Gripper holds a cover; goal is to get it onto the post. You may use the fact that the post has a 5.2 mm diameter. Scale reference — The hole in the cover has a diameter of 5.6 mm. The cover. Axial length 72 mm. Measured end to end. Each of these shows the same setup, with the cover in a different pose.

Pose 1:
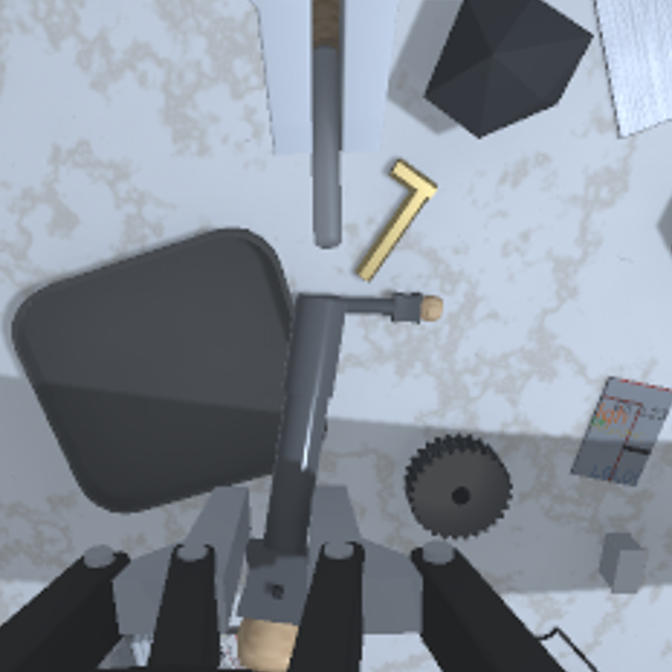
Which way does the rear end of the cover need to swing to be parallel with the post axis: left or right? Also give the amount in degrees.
right, 10°
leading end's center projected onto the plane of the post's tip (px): (320, 251)

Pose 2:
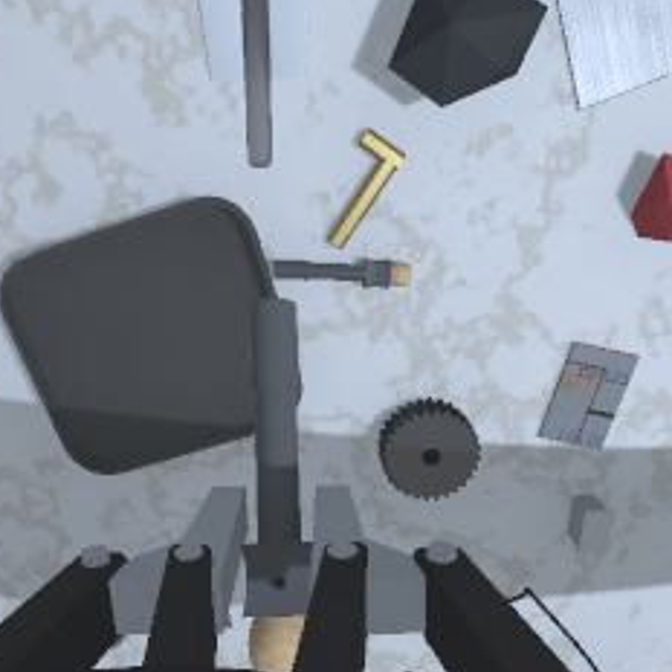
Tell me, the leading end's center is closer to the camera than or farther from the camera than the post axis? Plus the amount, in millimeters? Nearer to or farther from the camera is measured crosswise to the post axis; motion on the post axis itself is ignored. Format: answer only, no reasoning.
closer, 3 mm
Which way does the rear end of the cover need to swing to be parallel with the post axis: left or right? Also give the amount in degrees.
0°
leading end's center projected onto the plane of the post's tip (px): (268, 161)

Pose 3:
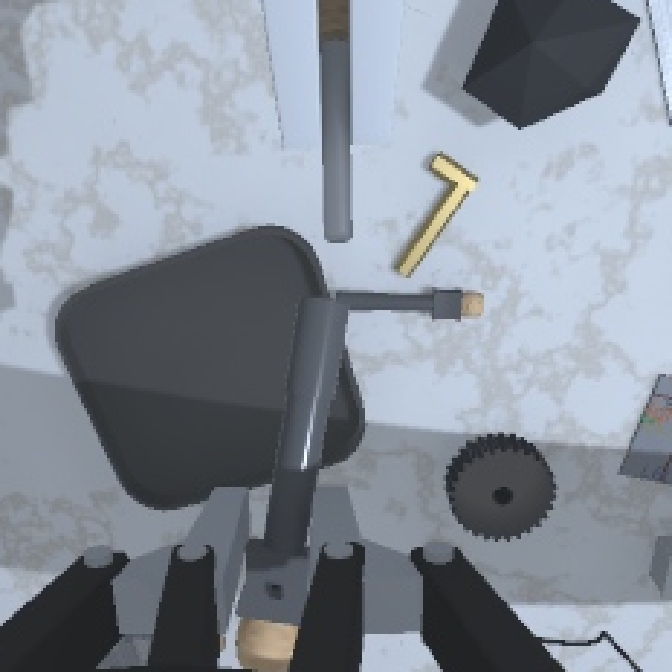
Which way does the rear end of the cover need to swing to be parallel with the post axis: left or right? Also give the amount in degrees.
right, 11°
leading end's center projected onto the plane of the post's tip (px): (323, 248)

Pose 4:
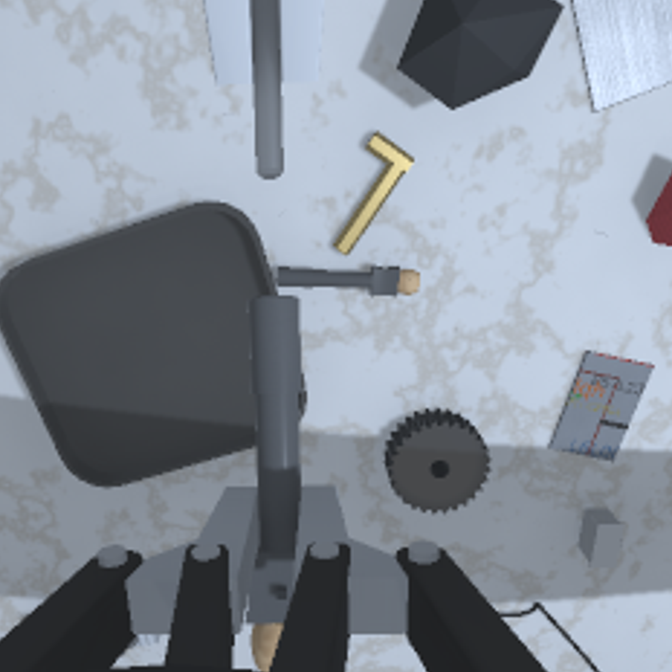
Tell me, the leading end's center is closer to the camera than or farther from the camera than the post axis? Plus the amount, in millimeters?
0 mm
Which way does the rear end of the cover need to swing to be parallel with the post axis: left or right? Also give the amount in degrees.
0°
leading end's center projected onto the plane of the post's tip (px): (270, 176)

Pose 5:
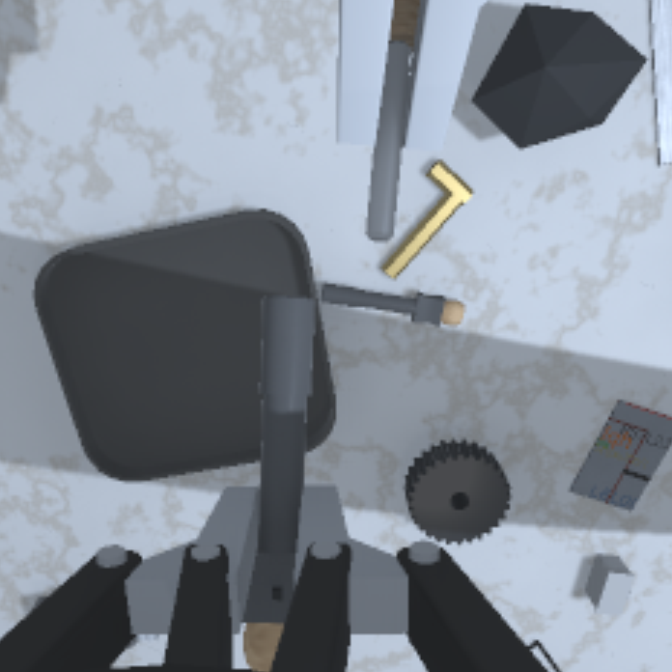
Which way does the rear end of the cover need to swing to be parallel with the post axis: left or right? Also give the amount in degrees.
left, 2°
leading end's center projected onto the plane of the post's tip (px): (294, 234)

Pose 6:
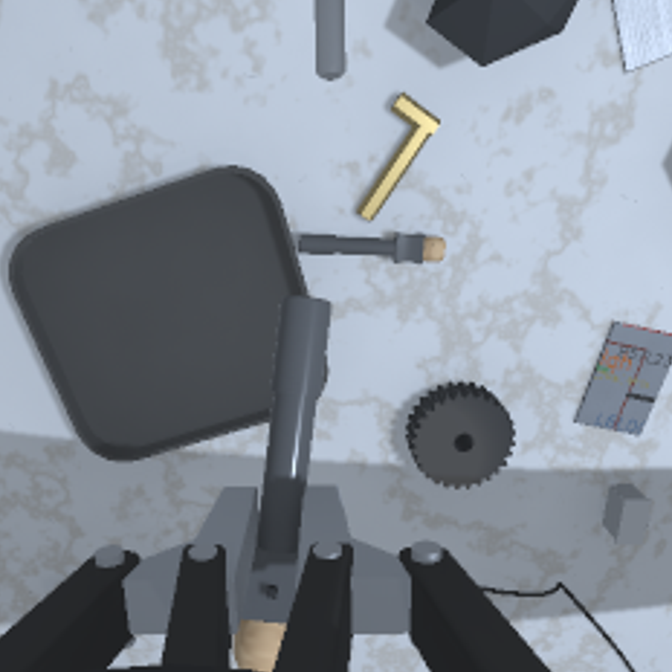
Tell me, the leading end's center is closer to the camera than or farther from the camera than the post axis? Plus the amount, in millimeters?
farther, 7 mm
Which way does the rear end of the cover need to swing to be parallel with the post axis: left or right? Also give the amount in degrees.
right, 8°
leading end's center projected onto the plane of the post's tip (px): (301, 94)

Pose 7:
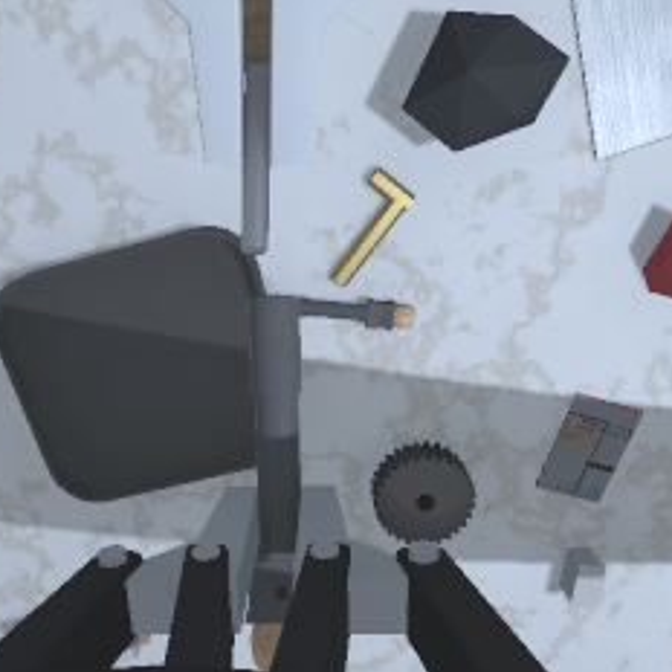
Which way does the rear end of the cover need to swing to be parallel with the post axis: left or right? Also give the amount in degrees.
left, 3°
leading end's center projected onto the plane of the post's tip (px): (274, 254)

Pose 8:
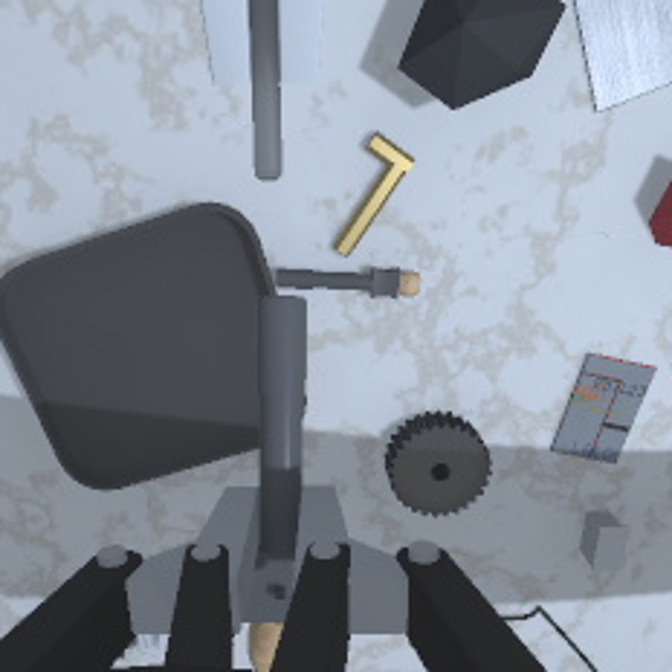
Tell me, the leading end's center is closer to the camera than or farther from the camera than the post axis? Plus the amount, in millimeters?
farther, 3 mm
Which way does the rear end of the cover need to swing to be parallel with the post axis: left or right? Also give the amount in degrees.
right, 2°
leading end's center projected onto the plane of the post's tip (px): (277, 183)
